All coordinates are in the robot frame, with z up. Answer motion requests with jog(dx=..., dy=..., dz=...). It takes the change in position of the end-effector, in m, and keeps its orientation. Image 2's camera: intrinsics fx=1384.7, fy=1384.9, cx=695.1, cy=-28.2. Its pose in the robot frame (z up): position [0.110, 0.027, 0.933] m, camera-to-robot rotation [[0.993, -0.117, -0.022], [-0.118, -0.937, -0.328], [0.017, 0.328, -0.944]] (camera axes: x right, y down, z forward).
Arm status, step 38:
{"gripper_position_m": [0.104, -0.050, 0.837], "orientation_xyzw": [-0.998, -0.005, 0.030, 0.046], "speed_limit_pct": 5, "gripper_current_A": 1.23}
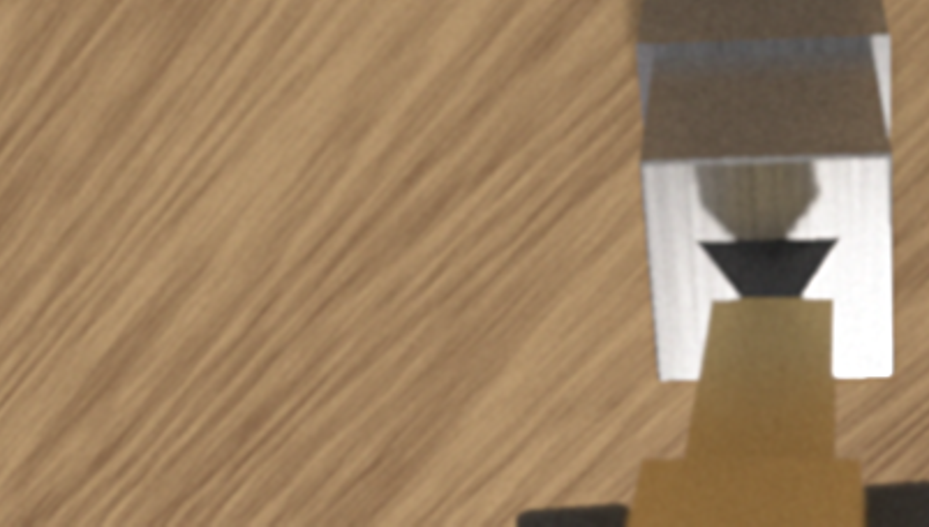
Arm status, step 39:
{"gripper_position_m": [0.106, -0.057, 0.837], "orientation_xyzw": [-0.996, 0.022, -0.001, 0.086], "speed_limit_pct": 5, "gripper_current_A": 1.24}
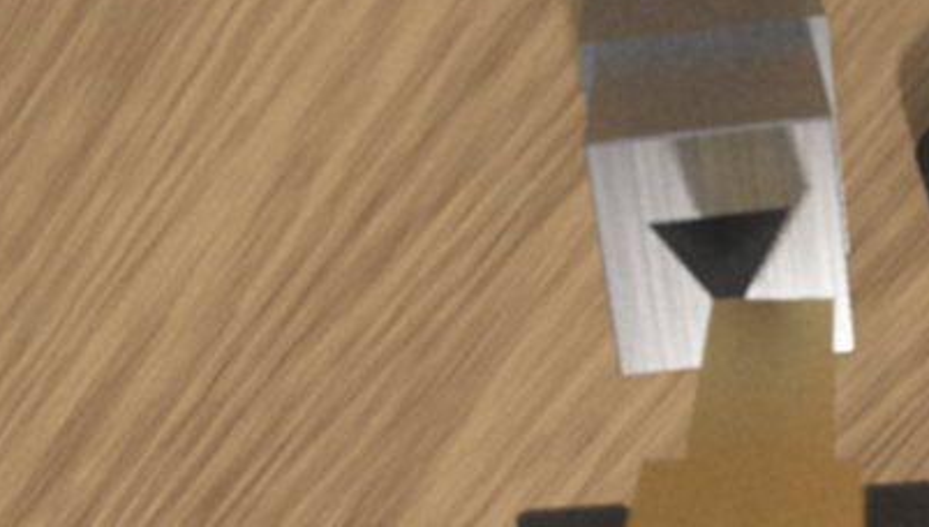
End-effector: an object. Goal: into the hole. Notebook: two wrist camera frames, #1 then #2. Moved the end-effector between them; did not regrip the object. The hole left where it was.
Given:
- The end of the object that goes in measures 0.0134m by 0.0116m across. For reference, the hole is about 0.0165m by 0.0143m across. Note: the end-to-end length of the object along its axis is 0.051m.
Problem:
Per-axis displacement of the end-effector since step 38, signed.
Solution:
[0.002, -0.007, 0.000]

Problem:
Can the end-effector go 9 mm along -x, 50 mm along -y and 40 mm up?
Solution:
jog(dx=-0.009, dy=-0.050, dz=0.040)
